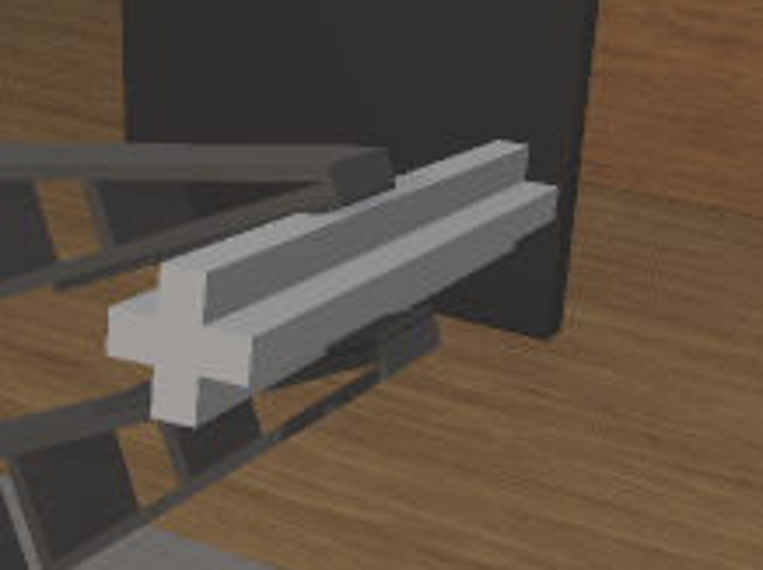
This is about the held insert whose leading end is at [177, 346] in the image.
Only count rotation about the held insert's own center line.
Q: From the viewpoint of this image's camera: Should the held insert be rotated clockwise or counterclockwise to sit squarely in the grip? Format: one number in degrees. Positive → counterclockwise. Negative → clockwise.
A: 24.4

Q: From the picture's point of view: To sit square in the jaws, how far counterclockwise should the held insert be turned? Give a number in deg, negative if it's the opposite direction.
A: 24.4

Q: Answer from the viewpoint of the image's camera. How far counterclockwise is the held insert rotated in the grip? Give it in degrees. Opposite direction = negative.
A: -24.4
